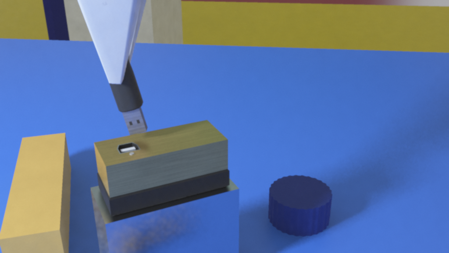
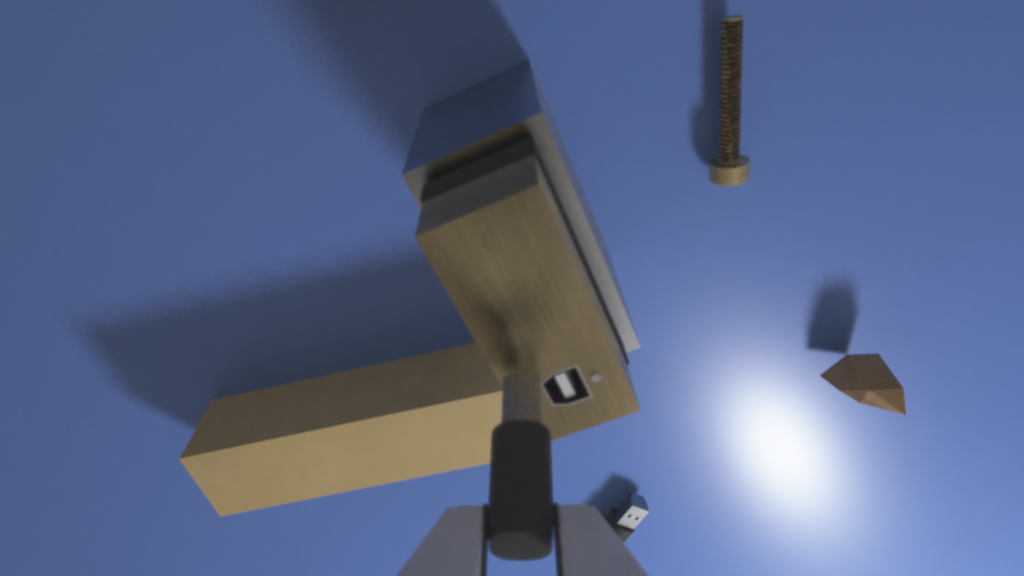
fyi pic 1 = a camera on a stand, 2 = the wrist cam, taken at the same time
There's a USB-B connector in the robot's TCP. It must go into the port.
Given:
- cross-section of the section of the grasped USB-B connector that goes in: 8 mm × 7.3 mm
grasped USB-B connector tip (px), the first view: (139, 130)
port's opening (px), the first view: (127, 147)
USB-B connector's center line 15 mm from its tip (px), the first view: (129, 101)
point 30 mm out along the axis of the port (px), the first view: (121, 85)
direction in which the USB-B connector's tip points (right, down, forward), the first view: [0.23, 0.89, 0.39]
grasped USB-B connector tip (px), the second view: (521, 384)
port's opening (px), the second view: (565, 387)
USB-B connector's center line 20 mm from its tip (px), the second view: (521, 474)
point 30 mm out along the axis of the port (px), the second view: (582, 501)
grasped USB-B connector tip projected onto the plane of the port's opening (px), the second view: (520, 372)
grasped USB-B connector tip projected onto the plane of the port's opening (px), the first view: (140, 138)
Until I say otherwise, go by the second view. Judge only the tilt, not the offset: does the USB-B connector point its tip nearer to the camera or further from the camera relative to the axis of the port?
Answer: nearer
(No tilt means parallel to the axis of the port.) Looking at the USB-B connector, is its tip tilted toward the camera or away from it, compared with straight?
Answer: toward
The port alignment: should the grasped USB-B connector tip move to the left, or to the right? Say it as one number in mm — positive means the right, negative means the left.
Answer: 8.9
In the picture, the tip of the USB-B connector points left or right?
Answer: right
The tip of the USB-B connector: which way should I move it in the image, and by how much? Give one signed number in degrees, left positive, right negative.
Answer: 4°
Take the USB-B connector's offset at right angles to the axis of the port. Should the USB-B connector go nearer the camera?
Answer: No
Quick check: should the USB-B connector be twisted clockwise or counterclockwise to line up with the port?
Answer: counterclockwise
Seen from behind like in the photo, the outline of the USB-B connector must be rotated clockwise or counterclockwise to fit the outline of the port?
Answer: counterclockwise
